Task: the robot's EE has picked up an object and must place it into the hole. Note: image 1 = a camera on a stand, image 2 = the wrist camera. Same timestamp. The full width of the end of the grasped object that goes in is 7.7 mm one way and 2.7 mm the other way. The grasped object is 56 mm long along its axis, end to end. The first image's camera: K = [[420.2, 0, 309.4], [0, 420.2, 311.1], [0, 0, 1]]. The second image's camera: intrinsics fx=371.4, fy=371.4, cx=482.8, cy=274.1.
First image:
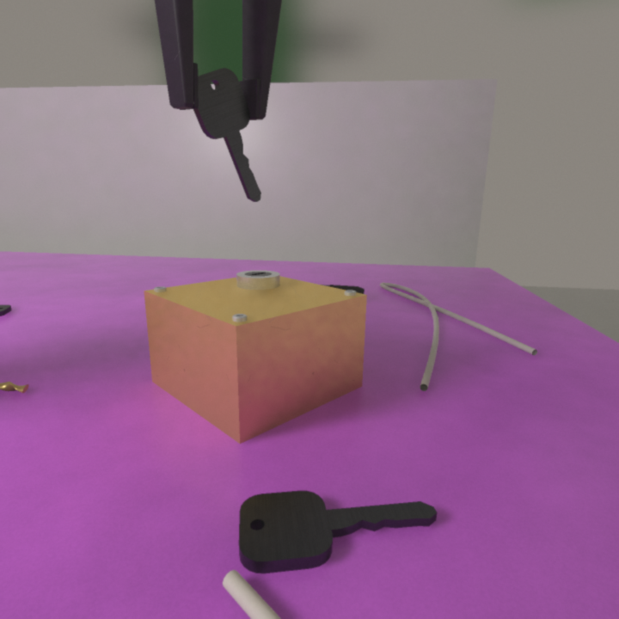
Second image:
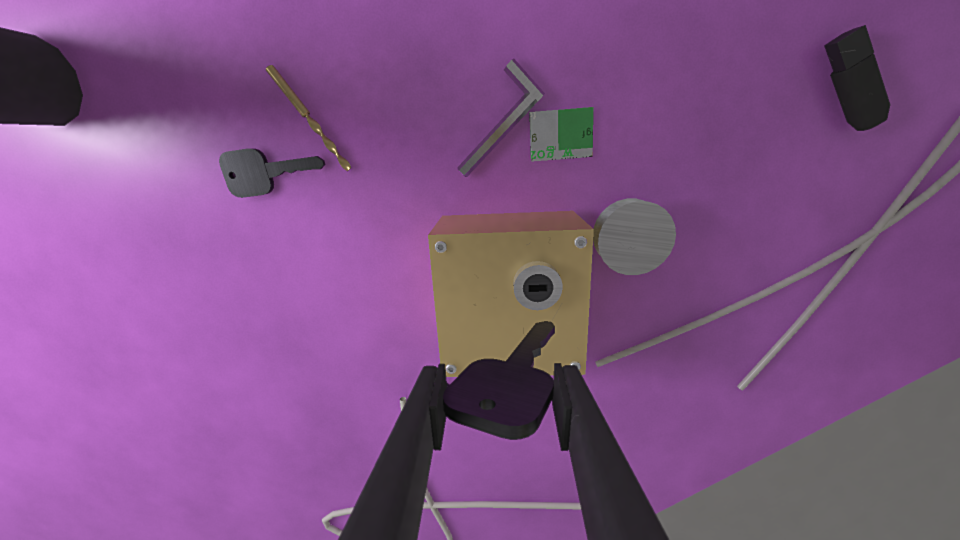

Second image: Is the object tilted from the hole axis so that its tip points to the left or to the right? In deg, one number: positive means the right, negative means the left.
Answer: 22
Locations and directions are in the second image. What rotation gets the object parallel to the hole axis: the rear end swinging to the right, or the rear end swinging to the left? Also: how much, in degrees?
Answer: Right, 22°
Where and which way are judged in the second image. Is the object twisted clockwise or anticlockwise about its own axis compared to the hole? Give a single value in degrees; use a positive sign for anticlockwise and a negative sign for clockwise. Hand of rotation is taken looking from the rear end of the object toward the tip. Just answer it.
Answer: -1
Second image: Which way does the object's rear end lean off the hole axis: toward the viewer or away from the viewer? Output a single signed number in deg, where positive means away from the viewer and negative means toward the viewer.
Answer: -9
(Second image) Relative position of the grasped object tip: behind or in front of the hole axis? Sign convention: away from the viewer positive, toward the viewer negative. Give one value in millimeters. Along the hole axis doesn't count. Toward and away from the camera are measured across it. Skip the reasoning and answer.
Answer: 0
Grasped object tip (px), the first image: [257, 201]
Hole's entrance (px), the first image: [258, 273]
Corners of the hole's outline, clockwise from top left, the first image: [249, 274], [262, 272], [266, 273], [253, 275]
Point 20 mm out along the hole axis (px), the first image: [257, 233]
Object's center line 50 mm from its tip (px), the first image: [214, 89]
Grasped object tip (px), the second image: [548, 324]
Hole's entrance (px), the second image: [538, 288]
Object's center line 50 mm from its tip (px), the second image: [489, 407]
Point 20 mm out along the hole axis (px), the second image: [543, 306]
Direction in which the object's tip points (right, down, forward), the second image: [0.44, -0.29, 0.85]
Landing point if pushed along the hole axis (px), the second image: [538, 288]
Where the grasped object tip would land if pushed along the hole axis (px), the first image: [258, 273]
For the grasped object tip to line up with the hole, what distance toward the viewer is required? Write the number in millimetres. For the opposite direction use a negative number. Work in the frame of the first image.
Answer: 0
